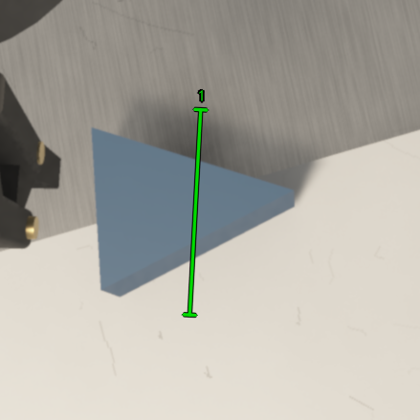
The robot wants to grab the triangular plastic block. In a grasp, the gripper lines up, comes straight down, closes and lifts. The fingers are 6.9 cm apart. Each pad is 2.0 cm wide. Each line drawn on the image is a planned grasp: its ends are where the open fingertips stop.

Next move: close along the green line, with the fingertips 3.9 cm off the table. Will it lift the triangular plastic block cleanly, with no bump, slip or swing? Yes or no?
Yes
